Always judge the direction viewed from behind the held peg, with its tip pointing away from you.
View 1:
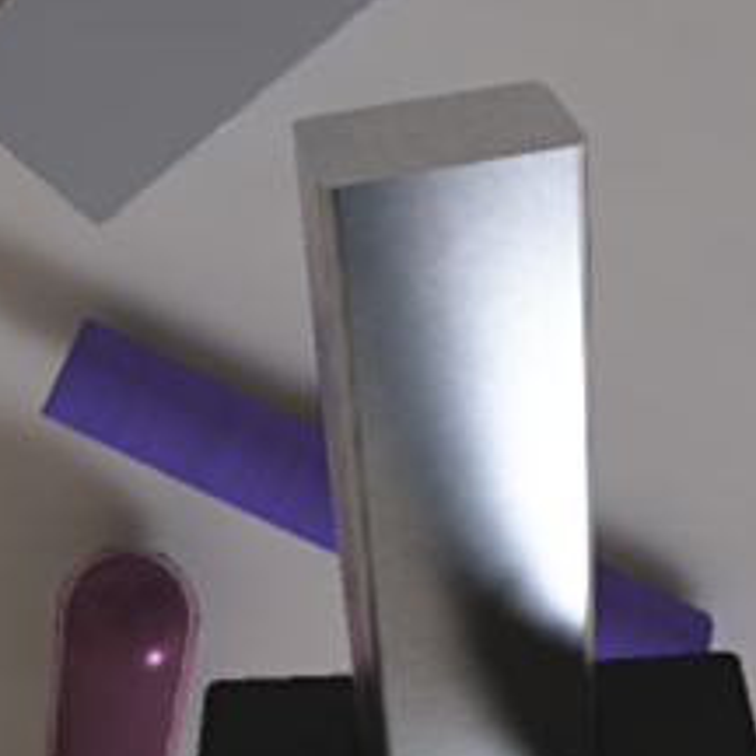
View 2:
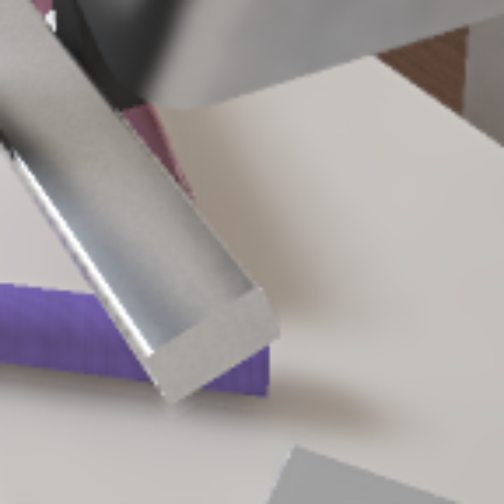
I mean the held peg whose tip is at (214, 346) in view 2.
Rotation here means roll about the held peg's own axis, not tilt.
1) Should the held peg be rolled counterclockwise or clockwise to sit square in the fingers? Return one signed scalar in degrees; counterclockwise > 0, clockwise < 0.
13
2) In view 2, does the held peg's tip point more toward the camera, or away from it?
toward
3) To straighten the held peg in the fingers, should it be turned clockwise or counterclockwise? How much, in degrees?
counterclockwise, 13°
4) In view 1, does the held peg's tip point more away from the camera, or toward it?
toward
